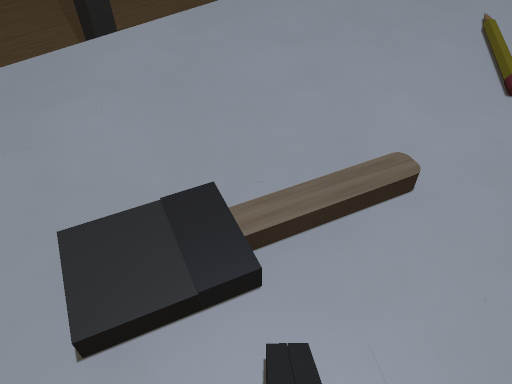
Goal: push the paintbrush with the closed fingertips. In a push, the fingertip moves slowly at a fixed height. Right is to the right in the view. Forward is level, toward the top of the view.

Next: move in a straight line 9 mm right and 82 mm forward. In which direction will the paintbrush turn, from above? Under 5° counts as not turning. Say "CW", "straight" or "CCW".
CCW

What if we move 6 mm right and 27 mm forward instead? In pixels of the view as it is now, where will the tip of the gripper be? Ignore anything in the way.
[298, 293]

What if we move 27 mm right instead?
[366, 362]

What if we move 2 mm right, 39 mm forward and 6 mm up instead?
[286, 258]
